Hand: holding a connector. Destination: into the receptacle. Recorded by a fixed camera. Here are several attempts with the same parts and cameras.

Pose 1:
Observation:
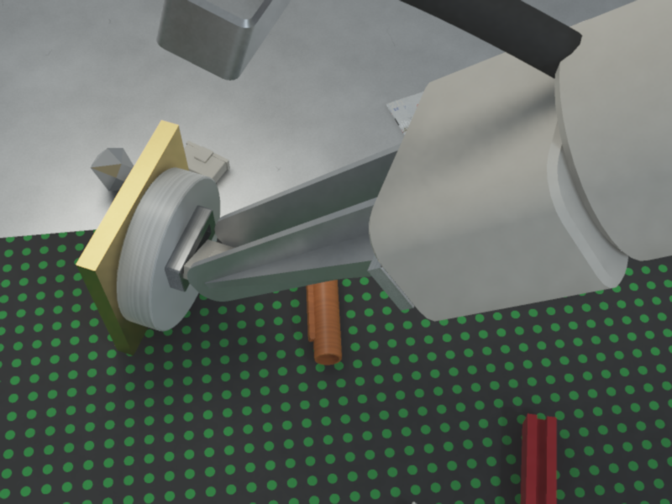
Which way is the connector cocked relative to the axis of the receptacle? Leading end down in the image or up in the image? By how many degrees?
0 degrees
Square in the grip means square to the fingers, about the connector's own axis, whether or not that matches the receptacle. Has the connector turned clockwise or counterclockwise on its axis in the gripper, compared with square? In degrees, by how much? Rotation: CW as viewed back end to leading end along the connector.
19 degrees clockwise
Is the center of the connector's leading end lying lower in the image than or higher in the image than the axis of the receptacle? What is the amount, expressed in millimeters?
4 mm lower
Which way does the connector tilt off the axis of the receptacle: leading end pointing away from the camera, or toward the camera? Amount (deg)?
0 degrees
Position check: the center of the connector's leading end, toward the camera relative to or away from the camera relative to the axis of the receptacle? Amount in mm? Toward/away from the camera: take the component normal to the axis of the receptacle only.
2 mm toward
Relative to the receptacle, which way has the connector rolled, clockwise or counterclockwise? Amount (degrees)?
28 degrees clockwise
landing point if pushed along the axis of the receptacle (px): (195, 258)

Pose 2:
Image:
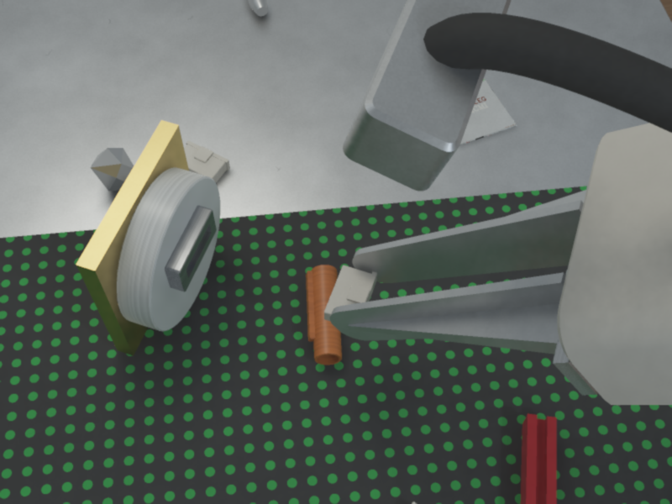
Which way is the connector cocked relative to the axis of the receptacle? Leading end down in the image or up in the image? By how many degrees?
0 degrees
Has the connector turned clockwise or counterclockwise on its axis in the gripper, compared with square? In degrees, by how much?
0 degrees
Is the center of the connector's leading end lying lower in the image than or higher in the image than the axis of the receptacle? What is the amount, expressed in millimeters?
0 mm
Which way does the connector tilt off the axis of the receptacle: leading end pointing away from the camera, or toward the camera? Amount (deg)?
0 degrees
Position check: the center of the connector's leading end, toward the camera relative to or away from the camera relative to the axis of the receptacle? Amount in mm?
0 mm
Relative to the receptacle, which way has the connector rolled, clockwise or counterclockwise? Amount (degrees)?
0 degrees
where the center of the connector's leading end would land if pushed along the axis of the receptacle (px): (199, 250)

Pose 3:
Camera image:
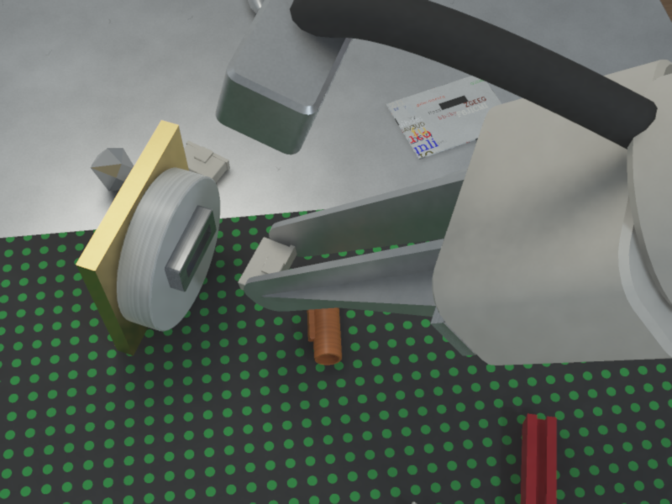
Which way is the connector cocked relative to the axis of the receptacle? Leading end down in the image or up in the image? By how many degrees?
4 degrees up
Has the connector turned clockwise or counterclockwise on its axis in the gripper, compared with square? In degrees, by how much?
5 degrees counterclockwise
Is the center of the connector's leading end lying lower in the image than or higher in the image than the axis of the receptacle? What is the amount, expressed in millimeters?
2 mm higher
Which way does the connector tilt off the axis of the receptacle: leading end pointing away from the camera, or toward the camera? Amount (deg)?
6 degrees away
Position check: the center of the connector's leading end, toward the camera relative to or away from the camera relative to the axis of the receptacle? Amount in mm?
6 mm away
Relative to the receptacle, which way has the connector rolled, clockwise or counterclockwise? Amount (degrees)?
5 degrees counterclockwise
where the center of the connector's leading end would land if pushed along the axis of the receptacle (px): (204, 248)

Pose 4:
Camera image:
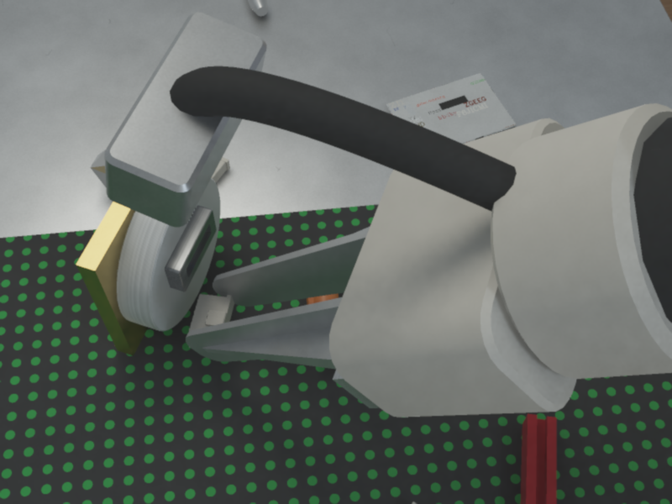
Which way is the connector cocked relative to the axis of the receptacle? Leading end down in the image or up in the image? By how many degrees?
11 degrees down
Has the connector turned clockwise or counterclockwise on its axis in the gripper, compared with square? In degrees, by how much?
0 degrees
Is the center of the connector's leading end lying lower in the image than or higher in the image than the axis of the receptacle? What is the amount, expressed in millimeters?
29 mm lower
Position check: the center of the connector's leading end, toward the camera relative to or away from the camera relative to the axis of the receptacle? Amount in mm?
17 mm away
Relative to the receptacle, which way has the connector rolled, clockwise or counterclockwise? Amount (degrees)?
0 degrees
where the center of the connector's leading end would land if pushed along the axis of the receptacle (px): (189, 318)

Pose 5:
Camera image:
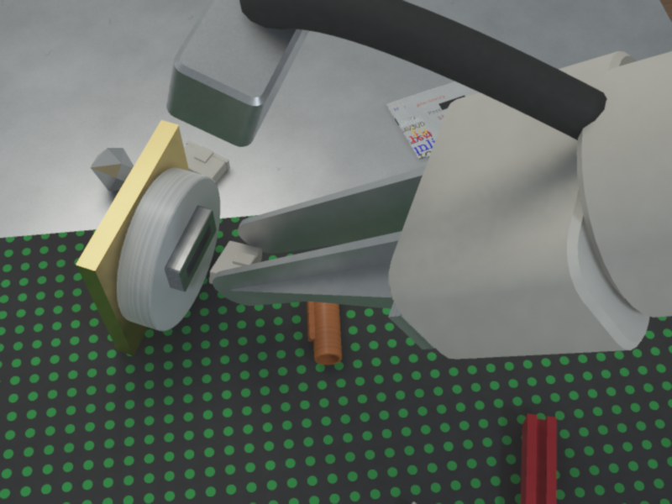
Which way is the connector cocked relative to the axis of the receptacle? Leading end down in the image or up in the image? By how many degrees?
3 degrees down
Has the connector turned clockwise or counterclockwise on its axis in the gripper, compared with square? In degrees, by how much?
23 degrees clockwise
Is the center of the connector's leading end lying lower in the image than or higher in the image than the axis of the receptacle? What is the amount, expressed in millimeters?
2 mm lower
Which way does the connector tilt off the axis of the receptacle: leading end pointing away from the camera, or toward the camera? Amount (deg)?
2 degrees toward
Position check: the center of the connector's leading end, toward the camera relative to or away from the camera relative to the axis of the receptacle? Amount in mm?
2 mm away
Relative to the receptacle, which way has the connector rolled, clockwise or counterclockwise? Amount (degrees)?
23 degrees clockwise
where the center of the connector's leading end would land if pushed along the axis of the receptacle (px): (199, 255)

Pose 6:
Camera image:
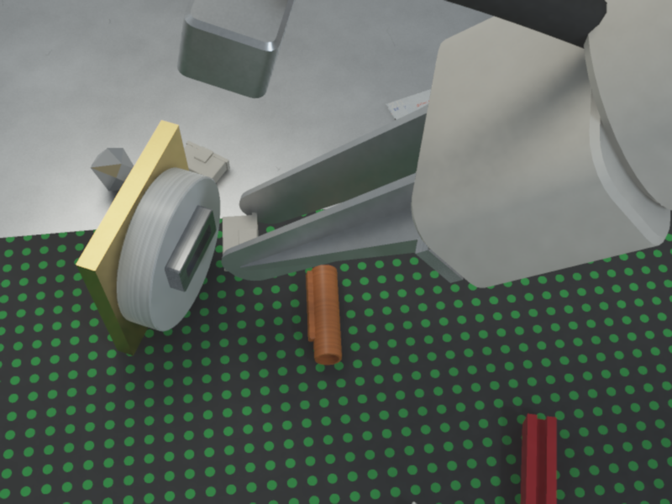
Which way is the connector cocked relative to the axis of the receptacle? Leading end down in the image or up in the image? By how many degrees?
21 degrees down
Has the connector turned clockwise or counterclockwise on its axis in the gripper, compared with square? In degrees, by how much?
0 degrees
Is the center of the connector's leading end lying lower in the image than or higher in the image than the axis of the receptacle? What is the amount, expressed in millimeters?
6 mm higher
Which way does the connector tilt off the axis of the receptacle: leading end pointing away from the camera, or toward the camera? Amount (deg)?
12 degrees toward
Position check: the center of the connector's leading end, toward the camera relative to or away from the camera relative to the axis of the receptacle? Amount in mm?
0 mm
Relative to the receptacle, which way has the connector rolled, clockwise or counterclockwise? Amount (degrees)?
0 degrees
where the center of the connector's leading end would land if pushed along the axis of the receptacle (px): (203, 237)
